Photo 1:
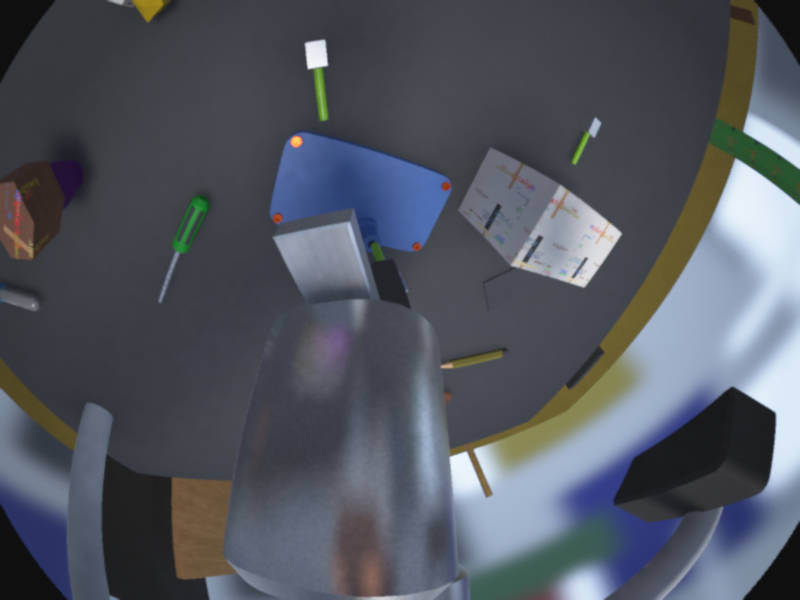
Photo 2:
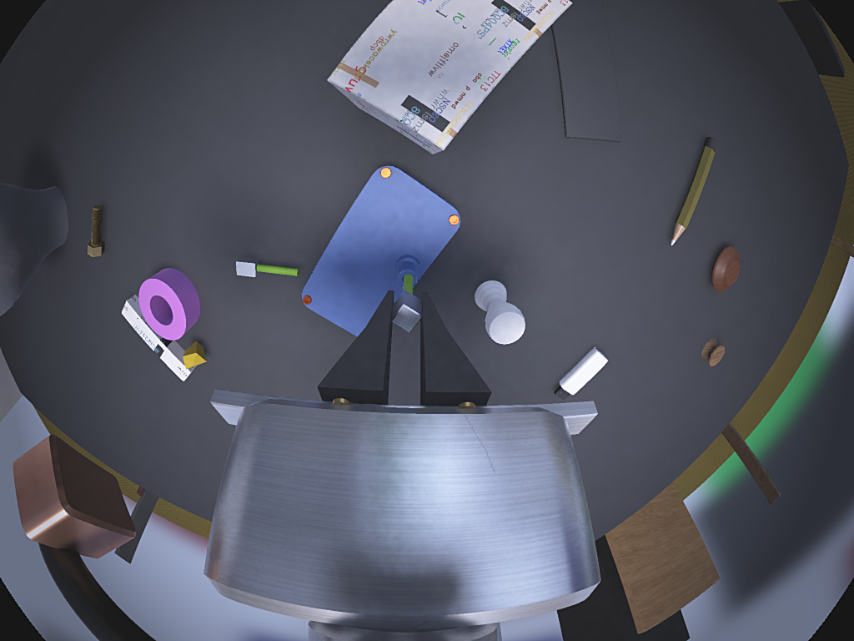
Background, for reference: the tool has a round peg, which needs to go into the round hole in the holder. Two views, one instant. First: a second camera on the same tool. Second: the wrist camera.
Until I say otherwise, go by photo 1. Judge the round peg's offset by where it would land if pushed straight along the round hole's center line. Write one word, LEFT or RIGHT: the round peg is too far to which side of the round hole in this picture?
RIGHT

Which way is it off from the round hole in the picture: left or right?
Right

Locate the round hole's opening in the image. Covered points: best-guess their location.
[372, 244]

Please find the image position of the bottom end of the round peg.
[375, 245]

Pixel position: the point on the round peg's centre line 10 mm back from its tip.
[378, 255]

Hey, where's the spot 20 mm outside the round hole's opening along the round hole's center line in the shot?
[379, 264]

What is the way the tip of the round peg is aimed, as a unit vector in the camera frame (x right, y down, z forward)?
[-0.28, -0.65, 0.71]

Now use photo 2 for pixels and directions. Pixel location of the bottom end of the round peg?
[408, 278]

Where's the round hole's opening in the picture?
[407, 279]

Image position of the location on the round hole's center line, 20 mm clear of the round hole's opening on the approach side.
[406, 295]

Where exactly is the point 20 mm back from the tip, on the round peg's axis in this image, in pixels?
[407, 294]

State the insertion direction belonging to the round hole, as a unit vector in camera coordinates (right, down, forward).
[-0.04, -0.49, 0.87]

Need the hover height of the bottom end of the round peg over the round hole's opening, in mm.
1.4

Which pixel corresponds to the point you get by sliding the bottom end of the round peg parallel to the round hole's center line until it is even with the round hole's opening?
[408, 277]

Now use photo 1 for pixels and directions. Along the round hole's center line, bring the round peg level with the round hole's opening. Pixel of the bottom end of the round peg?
[374, 244]
